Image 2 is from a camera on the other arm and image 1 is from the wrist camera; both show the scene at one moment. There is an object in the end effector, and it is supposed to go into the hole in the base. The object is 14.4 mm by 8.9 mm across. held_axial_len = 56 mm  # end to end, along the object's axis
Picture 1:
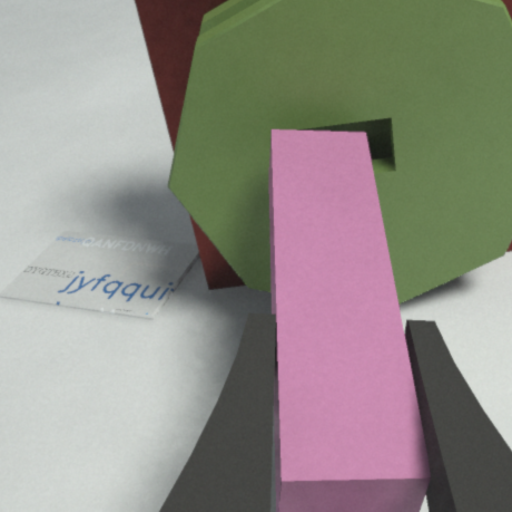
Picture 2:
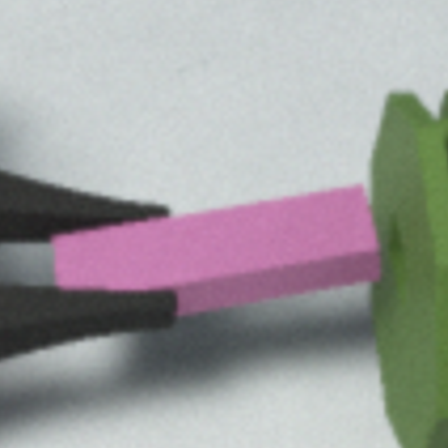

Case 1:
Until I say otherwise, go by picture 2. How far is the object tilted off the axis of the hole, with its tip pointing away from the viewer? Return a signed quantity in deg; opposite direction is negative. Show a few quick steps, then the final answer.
If it were straight, the object would be seen about 80° from end-on
It's seen about 86° from end-on
Its tail end leans 86 - 80 = 6° away from the viewer, so its tip points toward the viewer
Answer: -6
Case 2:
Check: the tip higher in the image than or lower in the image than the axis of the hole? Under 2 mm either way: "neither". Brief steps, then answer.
Tip at [372, 231], hole at [398, 258]
Gap along the axis ≈ 3.9 mm
Pushed straight in, it lands at [394, 230]
Its miss has a component of 28.4 px toward the top of the picture
Scale that way ≈ 5.86 px/mm
Offset = 28.4 / 5.86 = 4.8 mm
Answer: higher
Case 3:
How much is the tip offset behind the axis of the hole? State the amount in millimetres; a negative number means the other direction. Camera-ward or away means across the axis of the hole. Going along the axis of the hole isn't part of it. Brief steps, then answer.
Picture 2: tip at [372, 231], hole at [398, 258]
Picture 1: tip at [316, 153], hole at [346, 150]
Let g be the gap along the axis, d the offset away from picture 2's camera, and s the offset downward in picture 2
s ≈ -4.9 mm
In picture 2 it looks 4.2 mm out along the axis: 0.98 g + 0.18 d = 4.2
In picture 1 it looks -4.7 mm across the axis (right is positive): -0.78 d + 0.63 s = -4.7
Solving: g = 3.9 mm, d = 2.1 mm
Answer: 2.1
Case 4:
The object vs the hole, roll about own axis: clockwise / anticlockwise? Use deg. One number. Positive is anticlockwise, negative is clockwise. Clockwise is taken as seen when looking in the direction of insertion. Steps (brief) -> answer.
Across its tip, its midline runs from [365, 199] to [380, 264]
Matched to the hole, that would run from [365, 204] to [379, 258]
So it's rolled about 12° clockwise
Answer: -12
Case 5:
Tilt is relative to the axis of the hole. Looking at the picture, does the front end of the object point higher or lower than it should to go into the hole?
higher
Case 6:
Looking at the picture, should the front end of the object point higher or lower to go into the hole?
lower
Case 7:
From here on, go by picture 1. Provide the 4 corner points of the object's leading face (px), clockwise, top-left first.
[271, 129], [365, 132], [358, 177], [268, 174]
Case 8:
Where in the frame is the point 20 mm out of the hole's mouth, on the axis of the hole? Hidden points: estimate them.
[357, 219]
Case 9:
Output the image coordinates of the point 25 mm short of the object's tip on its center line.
[328, 272]
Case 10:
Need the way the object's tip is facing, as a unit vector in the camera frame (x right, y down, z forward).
[-0.07, -0.64, 0.76]
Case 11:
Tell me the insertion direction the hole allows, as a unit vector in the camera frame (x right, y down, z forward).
[-0.05, -0.51, 0.86]
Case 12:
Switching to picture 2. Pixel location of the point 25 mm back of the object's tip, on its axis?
[232, 255]
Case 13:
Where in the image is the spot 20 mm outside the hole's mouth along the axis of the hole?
[284, 263]
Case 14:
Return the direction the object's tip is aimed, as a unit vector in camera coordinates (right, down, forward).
[0.99, -0.17, 0.02]
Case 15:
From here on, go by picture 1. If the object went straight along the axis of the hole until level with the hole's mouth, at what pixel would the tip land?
[315, 142]
